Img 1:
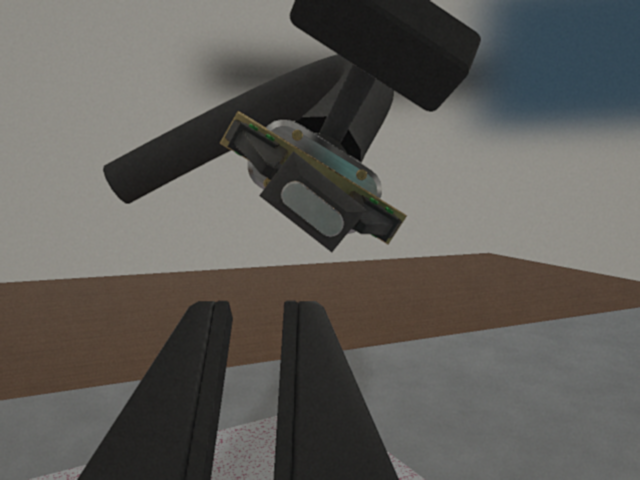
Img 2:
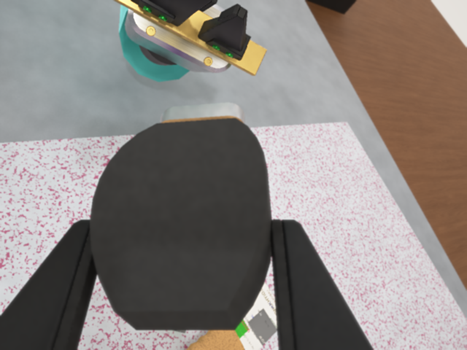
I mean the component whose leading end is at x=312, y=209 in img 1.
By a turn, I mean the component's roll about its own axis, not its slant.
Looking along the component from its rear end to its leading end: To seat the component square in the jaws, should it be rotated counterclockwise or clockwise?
Clockwise
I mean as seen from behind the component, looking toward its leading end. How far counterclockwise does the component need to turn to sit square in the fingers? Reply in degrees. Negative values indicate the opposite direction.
-7
